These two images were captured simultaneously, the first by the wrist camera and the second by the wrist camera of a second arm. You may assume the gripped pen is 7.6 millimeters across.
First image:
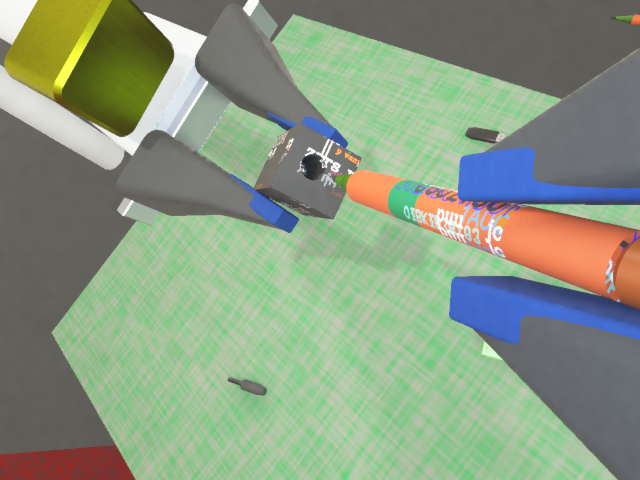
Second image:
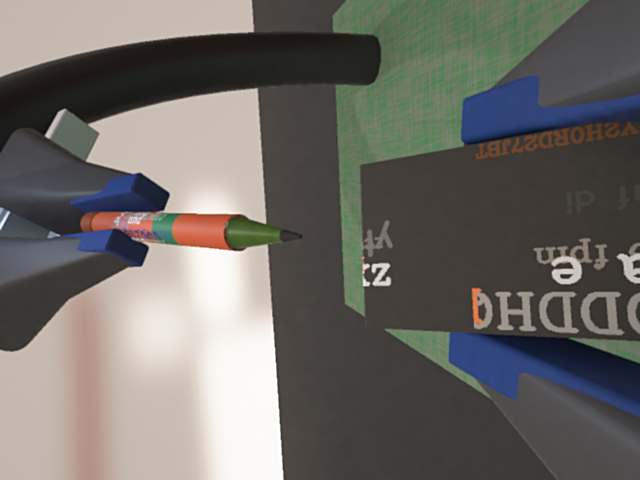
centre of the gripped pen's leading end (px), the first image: (332, 178)
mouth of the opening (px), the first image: (313, 166)
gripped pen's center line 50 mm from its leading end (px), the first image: (455, 214)
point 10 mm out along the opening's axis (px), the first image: (324, 164)
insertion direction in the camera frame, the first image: [-0.31, -0.09, 0.95]
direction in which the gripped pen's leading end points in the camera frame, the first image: [-0.37, -0.25, 0.90]
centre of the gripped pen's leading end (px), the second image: (301, 236)
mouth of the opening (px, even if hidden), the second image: (389, 253)
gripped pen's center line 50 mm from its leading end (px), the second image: (153, 227)
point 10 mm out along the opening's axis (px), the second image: (332, 256)
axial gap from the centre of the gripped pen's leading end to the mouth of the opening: 1.72 cm
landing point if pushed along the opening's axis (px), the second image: (393, 228)
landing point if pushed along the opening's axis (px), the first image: (313, 180)

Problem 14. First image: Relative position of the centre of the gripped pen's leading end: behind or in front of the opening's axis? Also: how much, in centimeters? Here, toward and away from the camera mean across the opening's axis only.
in front, 0.10 cm

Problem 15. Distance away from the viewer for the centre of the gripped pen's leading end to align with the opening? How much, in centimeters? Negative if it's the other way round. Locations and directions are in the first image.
0.10

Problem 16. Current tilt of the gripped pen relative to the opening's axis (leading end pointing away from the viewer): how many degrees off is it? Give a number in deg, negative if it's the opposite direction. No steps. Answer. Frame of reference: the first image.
-1

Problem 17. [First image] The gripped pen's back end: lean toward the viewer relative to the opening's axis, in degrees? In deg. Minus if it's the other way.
-1

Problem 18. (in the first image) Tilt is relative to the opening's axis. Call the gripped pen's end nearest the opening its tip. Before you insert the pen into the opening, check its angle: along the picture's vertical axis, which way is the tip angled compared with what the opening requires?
Up

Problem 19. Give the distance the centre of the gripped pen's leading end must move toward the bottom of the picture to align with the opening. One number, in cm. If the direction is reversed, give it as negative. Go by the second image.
0.37

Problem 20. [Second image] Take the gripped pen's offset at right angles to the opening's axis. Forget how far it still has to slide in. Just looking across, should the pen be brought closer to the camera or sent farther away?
closer
